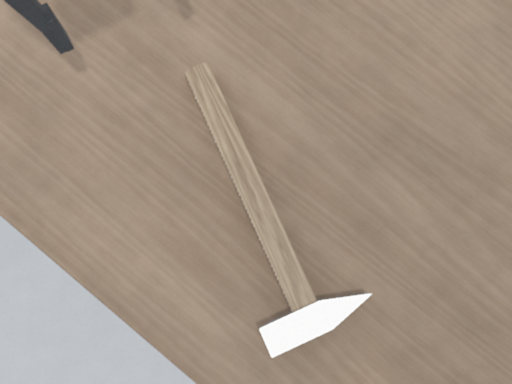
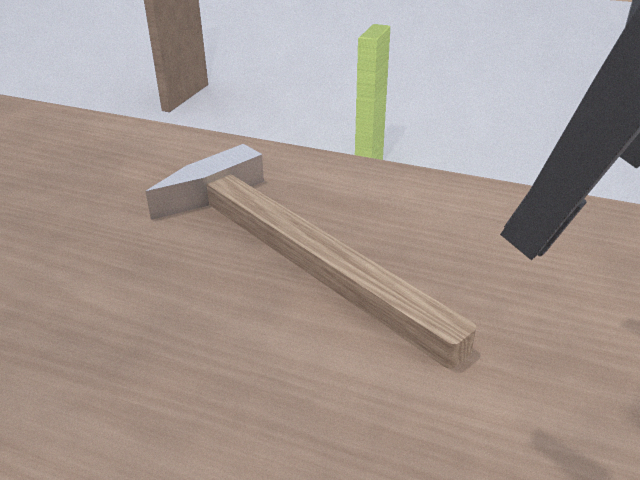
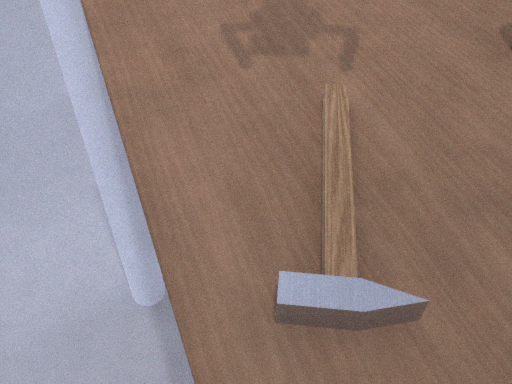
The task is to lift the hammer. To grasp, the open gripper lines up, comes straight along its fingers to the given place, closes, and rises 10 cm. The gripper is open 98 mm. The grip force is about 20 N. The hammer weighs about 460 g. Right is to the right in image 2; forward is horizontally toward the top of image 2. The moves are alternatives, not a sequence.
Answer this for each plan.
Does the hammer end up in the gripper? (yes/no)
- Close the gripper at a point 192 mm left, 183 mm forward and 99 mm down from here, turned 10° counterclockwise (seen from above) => yes
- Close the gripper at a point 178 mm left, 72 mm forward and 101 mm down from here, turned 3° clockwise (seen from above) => no
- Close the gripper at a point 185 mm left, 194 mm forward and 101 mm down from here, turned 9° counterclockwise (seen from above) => yes
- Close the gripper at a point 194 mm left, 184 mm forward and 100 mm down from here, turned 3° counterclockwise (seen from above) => yes
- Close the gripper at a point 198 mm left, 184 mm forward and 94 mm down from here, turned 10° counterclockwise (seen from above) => yes
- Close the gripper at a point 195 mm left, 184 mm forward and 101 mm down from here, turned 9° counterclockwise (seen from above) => yes
